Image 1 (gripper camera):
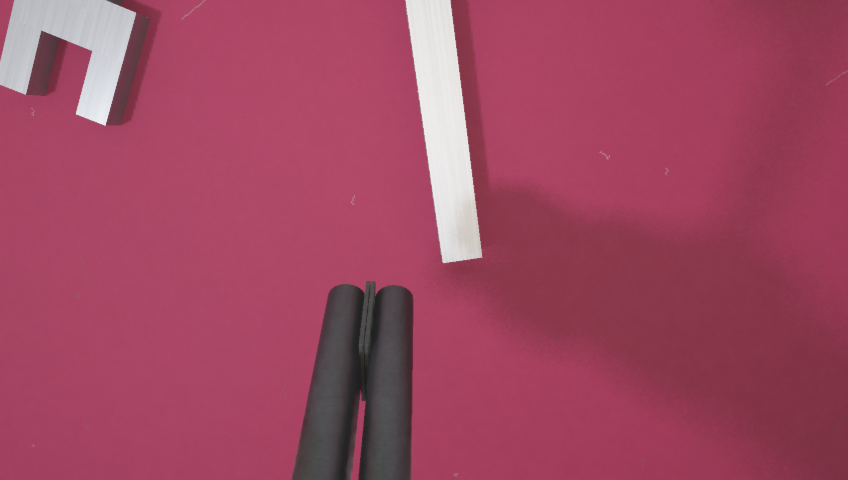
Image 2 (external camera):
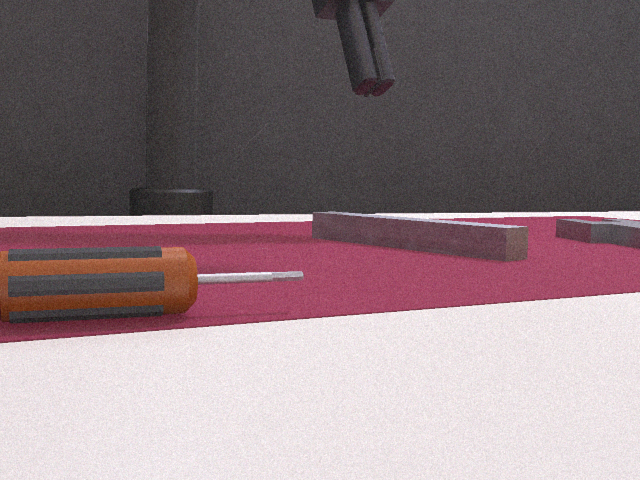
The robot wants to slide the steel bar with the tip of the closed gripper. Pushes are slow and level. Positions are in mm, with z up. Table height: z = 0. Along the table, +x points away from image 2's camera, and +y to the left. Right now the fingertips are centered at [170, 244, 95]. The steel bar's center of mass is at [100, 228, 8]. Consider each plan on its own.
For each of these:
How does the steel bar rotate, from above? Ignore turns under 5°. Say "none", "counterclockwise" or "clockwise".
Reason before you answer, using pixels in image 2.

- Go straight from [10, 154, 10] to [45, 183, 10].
Center of mass: [407, 233]
Path: [596, 246] to [512, 238]
The line of the push goes through the center of mass.
That leaves almost no lever to turn it.
Answer: none

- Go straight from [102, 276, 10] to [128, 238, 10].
Center of mass: [407, 233]
Path: [322, 227] to [386, 225]
Looking along the push, its line passes 28 mm left of the center of mass.
Pushing on the left turns it clockwise.
Answer: clockwise

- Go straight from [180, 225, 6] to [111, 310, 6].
Center of mass: [407, 233]
Path: [398, 226] to [263, 234]
Looking along the push, its line passes 60 mm right of the center of mass.
Pushing on the right turns it counterclockwise.
Answer: counterclockwise

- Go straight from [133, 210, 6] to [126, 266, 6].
Center of mass: [407, 233]
Path: [430, 232] to [339, 232]
Looking along the push, its line passes 30 mm right of the center of mass.
Pushing on the right turns it counterclockwise.
Answer: counterclockwise

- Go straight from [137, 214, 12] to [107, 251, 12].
Center of mass: [407, 233]
Path: [423, 222] to [366, 225]
Looking along the push, its line passes 20 mm right of the center of mass.
Pushing on the right turns it counterclockwise.
Answer: counterclockwise
